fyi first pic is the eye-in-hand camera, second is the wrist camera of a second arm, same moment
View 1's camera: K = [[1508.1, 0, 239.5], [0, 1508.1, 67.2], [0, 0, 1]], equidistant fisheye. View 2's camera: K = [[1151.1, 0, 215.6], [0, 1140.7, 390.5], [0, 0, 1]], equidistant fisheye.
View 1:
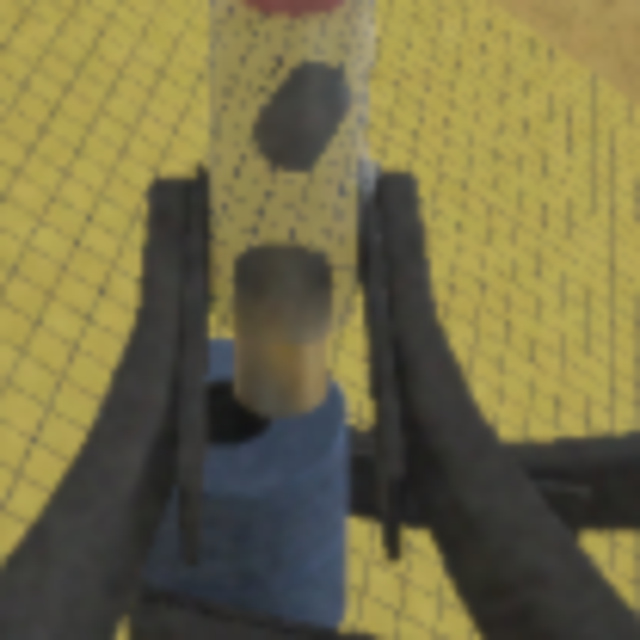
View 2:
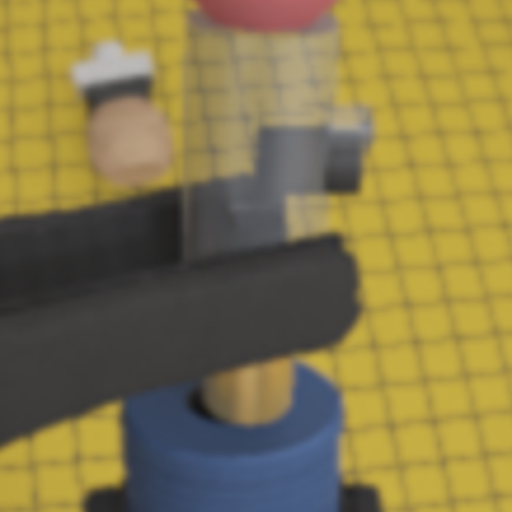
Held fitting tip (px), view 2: (247, 401)
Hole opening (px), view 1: (223, 411)
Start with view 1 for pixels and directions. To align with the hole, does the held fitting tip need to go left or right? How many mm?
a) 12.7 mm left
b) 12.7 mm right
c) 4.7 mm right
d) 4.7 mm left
d
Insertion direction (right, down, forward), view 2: [0.02, 0.86, 0.50]
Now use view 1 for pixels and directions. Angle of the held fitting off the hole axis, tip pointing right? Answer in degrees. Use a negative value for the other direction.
-2.9
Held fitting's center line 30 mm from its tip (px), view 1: (289, 51)
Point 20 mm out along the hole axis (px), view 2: (229, 196)
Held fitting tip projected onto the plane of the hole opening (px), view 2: (247, 424)
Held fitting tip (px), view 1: (280, 389)
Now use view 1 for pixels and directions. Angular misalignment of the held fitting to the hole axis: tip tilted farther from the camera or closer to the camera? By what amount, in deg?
Closer, 1.1°
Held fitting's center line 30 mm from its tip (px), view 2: (260, 73)
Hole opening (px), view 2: (231, 398)
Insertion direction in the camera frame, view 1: [0.04, 0.89, 0.45]
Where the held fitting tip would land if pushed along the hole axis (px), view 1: (281, 411)
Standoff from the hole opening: 2.4 mm
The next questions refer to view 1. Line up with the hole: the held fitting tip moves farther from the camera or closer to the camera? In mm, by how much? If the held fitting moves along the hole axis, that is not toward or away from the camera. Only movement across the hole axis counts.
Farther, 0.3 mm
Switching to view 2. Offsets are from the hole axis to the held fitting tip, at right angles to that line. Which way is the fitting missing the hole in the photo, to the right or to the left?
It's missing it to the right.
